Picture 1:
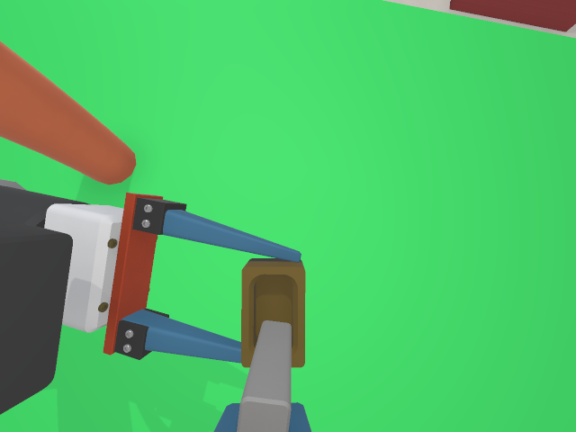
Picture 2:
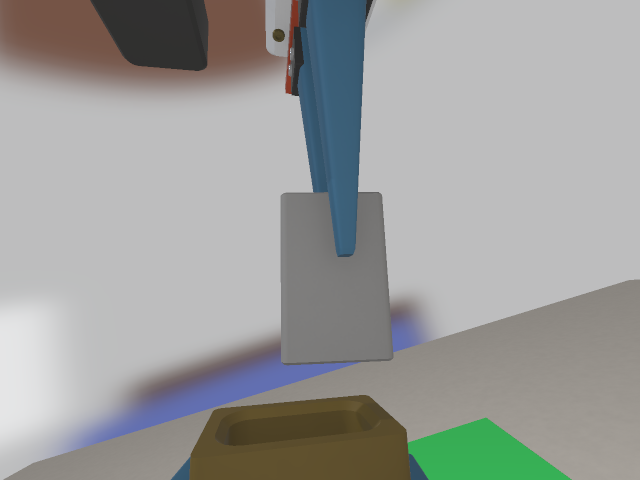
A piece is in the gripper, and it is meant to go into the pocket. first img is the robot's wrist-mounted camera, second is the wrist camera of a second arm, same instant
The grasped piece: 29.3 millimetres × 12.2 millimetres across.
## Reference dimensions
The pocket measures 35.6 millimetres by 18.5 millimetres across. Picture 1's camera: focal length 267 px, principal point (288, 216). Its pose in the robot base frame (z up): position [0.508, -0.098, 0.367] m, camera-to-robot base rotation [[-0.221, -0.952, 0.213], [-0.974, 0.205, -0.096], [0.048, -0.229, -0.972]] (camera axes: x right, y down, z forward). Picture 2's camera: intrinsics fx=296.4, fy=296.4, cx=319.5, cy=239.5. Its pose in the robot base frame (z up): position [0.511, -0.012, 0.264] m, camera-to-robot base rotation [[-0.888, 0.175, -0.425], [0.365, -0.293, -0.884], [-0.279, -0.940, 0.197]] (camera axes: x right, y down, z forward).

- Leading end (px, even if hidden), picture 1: (273, 356)
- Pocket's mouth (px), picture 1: (273, 317)
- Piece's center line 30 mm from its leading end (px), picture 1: (265, 411)
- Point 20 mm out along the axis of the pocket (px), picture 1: (270, 338)
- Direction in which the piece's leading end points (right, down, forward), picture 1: [0.02, -0.01, 1.00]
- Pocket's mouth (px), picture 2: (299, 419)
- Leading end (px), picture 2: (336, 358)
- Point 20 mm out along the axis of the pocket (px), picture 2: (297, 337)
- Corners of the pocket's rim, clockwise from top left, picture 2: (231, 413), (356, 401), (378, 425), (220, 443)
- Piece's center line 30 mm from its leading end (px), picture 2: (332, 249)
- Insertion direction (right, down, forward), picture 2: [0.04, 0.98, -0.21]
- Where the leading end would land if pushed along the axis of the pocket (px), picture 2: (338, 414)
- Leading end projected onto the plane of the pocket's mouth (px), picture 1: (274, 340)
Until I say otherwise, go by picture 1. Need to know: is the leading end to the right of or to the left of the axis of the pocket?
Right
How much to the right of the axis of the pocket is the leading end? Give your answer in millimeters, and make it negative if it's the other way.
1.6
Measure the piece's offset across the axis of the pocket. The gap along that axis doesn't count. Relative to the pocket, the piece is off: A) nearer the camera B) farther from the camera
B
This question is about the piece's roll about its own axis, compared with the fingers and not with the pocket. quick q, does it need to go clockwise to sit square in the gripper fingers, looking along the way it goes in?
no
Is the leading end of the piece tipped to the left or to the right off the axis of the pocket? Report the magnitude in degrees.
Right, 1°
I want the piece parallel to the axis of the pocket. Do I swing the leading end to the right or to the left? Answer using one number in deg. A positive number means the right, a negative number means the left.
-1
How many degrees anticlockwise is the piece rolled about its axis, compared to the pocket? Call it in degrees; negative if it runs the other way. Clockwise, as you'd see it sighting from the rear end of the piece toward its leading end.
-7
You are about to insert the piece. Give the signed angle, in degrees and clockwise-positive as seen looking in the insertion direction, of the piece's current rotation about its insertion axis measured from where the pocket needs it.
+7°
